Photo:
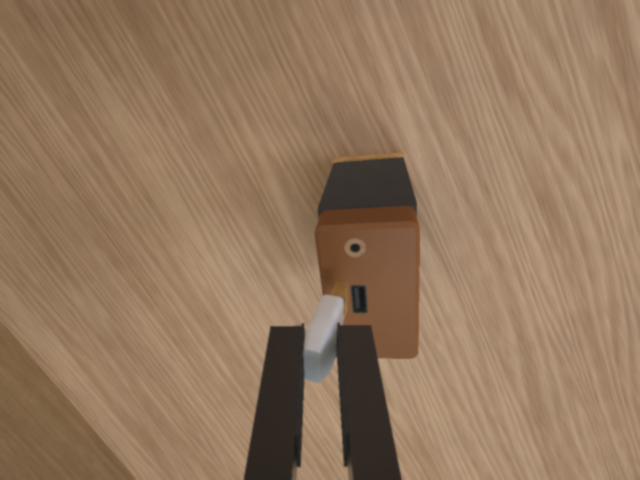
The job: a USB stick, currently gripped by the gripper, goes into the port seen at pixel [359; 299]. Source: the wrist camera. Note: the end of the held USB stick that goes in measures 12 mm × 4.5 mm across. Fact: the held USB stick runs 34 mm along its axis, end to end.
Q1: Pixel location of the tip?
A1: [341, 295]
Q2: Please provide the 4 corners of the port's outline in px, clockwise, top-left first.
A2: [351, 286], [364, 286], [366, 311], [354, 312]
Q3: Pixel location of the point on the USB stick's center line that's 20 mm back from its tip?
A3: [326, 333]
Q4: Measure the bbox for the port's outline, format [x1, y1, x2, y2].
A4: [351, 286, 366, 312]
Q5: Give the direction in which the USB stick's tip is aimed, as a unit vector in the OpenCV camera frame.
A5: [0.30, -0.45, 0.84]
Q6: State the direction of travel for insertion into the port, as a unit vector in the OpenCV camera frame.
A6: [0.13, -0.46, 0.88]
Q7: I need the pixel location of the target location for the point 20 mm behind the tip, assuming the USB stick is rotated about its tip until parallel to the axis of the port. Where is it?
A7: [336, 334]
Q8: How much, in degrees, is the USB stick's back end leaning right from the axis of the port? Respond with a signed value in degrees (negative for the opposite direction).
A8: -9.7
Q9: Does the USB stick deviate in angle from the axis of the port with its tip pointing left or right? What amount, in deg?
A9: 9.7° right
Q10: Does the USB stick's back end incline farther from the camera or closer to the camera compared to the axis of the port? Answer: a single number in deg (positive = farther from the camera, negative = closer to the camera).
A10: 1.0
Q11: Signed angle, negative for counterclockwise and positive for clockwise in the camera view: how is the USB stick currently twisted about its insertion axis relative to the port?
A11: 6.0°
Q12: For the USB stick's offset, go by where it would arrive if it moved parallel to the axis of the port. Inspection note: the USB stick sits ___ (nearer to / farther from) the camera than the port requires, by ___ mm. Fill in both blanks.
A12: Nearer to, 8 mm
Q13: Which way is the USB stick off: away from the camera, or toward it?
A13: toward
